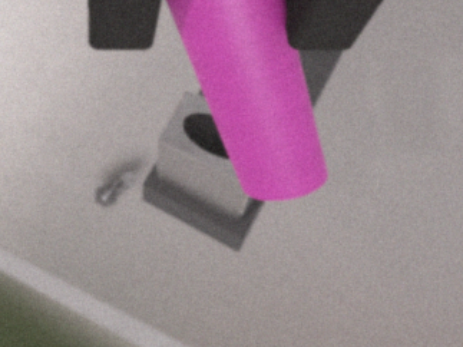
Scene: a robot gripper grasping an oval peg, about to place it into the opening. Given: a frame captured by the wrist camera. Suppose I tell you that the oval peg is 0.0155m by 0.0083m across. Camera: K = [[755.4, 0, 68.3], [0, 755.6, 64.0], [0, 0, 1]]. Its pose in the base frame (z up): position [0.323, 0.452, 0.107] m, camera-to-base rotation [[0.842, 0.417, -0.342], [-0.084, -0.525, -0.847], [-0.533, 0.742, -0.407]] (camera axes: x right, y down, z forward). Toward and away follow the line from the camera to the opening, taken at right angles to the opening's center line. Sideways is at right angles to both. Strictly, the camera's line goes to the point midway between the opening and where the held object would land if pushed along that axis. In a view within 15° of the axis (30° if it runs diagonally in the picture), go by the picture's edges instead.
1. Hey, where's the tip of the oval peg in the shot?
(284,180)

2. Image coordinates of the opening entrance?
(218,136)

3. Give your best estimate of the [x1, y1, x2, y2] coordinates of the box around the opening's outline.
[182, 112, 254, 160]

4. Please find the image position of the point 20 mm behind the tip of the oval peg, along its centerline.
(263,116)

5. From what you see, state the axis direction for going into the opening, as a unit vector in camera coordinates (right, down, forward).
[0.08, 0.52, 0.85]

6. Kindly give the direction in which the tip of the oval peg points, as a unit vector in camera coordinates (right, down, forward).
[0.37, 0.62, 0.69]

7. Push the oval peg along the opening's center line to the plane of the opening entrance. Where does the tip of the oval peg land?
(272,209)

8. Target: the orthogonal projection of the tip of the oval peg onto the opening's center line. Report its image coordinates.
(224,102)

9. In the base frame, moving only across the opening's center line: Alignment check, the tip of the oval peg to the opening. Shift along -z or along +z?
-z

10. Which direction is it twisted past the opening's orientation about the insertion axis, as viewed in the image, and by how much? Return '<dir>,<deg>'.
counterclockwise,32

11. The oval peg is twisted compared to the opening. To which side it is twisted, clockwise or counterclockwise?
Counterclockwise

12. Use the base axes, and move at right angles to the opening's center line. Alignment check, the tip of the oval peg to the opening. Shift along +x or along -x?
-x

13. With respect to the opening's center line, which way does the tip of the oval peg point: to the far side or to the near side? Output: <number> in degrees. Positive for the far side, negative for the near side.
-3

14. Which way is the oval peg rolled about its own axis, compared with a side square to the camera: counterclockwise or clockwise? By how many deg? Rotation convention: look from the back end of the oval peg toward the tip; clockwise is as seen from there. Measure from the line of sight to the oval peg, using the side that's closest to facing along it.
7° clockwise

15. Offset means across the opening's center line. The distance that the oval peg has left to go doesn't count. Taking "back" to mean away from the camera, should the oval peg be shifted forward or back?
back

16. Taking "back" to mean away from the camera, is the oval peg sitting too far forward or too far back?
too far forward

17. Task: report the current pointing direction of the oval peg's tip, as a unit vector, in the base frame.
[0.33, -0.94, -0.01]

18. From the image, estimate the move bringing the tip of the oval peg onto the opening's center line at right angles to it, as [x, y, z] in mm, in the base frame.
[-16.4, 0.0, -9.1]

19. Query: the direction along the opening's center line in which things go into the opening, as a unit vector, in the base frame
[0.00, -1.00, 0.00]

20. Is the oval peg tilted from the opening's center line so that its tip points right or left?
right

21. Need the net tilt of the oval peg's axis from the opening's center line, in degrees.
19
